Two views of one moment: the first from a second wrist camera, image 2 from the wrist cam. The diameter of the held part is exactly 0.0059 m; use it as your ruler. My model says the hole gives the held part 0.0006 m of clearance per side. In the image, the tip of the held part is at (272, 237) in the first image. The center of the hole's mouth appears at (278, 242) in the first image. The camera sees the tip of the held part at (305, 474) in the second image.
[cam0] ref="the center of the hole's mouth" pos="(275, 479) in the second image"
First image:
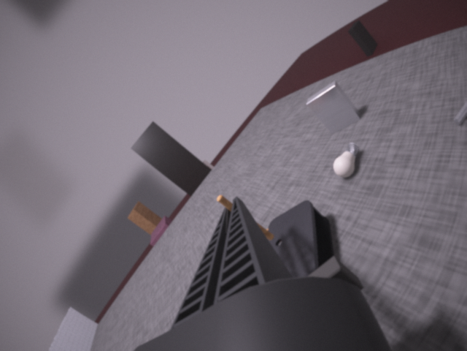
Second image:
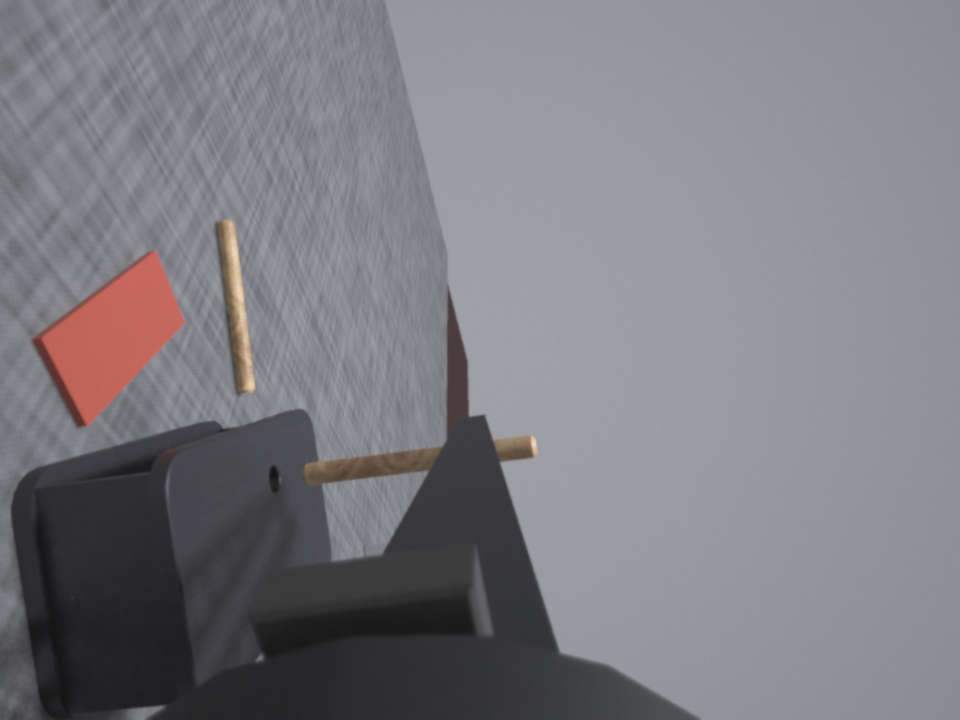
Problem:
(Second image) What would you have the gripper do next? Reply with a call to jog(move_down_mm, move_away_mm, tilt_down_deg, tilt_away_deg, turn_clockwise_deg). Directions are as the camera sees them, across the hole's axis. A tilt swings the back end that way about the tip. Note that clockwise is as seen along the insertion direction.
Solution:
jog(0.2, 0.1, 0, 0, 0)

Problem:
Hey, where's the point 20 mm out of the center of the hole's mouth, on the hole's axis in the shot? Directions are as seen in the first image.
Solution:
(263, 231)

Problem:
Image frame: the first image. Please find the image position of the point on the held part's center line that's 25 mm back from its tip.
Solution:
(252, 223)

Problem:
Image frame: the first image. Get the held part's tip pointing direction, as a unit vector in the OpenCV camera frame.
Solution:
[0.74, 0.62, 0.28]

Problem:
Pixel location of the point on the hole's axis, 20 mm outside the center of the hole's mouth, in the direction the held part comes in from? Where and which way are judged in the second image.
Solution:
(346, 470)

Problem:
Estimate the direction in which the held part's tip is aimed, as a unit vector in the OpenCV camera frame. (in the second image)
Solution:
[-0.99, 0.14, 0.10]

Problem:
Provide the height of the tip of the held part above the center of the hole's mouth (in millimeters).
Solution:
8.6

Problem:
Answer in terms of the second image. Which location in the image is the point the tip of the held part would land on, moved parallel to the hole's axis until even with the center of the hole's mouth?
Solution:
(274, 478)

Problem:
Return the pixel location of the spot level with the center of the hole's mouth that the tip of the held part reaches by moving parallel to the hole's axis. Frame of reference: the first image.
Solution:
(278, 242)
